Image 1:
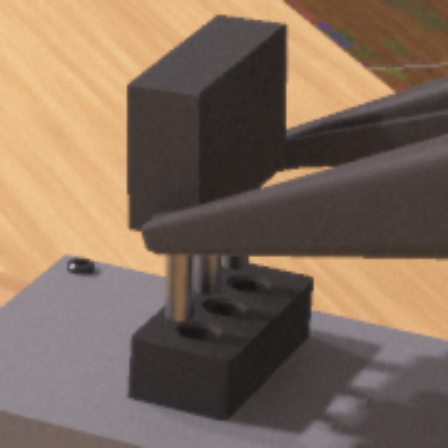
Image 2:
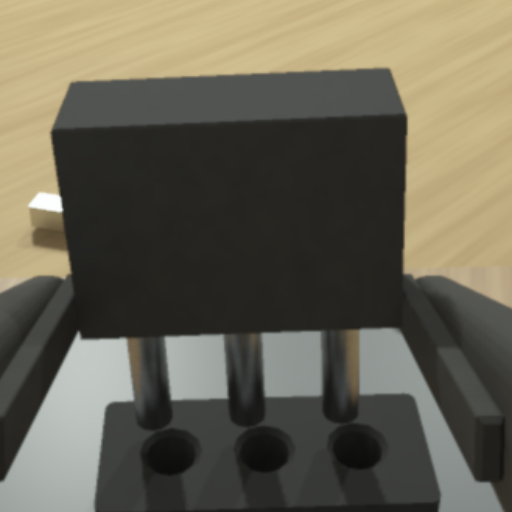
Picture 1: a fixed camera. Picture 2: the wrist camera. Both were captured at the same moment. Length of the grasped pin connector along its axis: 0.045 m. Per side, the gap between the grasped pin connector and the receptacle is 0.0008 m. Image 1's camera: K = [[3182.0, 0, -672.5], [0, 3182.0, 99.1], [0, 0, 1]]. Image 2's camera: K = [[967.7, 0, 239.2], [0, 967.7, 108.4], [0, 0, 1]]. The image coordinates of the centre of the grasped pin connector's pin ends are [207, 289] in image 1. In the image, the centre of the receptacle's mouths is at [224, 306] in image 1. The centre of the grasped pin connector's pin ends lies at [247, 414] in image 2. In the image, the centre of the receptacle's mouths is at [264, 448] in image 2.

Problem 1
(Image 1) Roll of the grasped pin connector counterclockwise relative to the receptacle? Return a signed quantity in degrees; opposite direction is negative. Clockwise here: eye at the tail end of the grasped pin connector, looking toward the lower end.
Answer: -2.1

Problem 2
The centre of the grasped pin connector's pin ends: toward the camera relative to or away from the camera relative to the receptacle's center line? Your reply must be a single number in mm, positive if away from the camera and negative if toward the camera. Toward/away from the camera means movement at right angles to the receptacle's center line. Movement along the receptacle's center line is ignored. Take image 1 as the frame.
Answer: -1

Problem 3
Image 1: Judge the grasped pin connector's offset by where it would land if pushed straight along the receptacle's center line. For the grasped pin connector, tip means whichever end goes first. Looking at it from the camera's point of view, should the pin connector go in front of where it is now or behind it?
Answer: behind

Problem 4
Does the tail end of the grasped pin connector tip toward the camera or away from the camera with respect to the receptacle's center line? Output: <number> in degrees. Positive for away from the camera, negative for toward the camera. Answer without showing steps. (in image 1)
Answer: -1.5

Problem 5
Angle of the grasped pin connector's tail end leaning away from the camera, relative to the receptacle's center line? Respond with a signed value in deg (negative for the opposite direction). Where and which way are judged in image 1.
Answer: -1.5

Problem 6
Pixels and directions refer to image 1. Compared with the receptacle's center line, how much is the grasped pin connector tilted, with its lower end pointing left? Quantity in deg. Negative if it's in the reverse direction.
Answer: -3.6
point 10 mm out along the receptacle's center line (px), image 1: [228, 255]
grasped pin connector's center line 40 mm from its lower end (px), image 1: [208, 79]
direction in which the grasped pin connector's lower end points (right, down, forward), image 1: [0.10, 0.93, 0.36]
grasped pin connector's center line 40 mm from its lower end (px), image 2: [231, 137]
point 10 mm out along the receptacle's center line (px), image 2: [265, 390]
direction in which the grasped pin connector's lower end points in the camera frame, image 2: [0.05, 0.91, 0.42]
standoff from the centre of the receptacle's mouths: 4 mm
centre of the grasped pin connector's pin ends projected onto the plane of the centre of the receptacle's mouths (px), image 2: [247, 434]
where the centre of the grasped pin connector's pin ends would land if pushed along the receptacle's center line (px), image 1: [206, 307]

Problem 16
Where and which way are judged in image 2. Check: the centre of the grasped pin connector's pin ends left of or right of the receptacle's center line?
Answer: left

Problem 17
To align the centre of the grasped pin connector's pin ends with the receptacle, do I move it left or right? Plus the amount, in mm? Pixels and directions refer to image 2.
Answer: right, 2 mm
